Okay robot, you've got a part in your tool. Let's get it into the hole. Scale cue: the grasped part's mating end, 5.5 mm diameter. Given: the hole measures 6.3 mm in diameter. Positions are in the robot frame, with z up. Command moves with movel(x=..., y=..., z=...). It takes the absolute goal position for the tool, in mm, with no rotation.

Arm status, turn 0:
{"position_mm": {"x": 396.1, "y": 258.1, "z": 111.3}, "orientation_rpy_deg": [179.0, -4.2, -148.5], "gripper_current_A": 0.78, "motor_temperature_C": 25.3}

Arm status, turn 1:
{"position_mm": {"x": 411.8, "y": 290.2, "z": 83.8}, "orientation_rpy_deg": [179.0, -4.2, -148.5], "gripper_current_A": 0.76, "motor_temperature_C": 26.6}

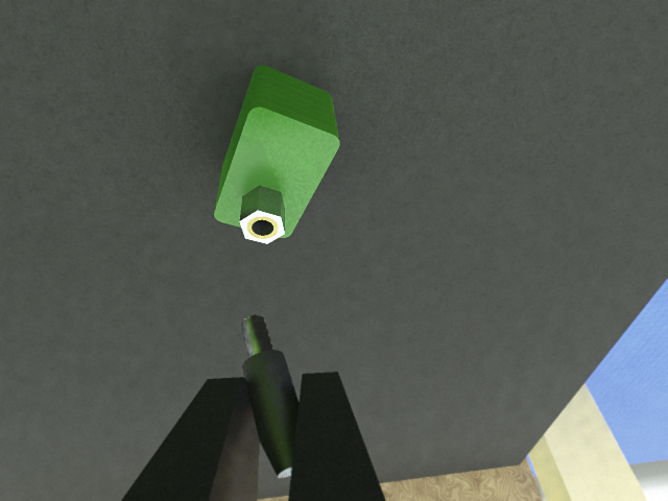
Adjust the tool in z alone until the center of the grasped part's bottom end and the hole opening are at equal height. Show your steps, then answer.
Now at {"x": 411.8, "y": 290.2, "z": 83.8}
Move by {"x": 0.0, "y": 0.0, "z": -31.0}
x: 411.8 + 0.0 = 411.8
y: 290.2 + 0.0 = 290.2
z: 83.8 - 31.0 = 52.8
=> movel(x=411.8, y=290.2, z=52.8)

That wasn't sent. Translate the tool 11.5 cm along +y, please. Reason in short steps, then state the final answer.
Now at {"x": 411.8, "y": 290.2, "z": 83.8}
Move by {"x": 0.0, "y": 115.0, "z": 0.0}
x: 411.8 + 0.0 = 411.8
y: 290.2 + 115.0 = 405.2
z: 83.8 + 0.0 = 83.8
=> movel(x=411.8, y=405.2, z=83.8)

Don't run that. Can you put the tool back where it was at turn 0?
movel(x=396.1, y=258.1, z=111.3)

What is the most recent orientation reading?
[179.0, -4.2, -148.5]
